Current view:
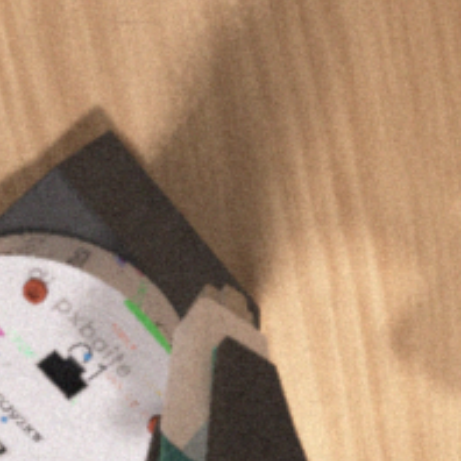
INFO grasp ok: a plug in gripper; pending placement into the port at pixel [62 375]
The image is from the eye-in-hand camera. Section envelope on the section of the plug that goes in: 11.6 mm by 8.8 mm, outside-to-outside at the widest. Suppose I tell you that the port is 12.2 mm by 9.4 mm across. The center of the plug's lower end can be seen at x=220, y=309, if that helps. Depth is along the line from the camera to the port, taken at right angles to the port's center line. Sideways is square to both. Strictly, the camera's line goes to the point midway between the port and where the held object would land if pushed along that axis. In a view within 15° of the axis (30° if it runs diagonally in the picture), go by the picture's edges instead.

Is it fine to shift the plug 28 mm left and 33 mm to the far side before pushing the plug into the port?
No. Tilt the plug's rear end 2° left, pivoting on its leading end. Turn it 16° clockwise, as seen from its rear end. Then make that move, and push it straight in.
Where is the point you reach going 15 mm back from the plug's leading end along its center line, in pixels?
x=221, y=338
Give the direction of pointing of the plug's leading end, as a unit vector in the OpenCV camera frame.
[0.00, -0.34, 0.94]
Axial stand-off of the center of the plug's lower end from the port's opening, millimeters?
6 mm
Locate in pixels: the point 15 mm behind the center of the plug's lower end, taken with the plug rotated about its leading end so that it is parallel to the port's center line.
x=217, y=339
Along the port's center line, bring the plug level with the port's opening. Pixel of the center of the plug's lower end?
x=221, y=299
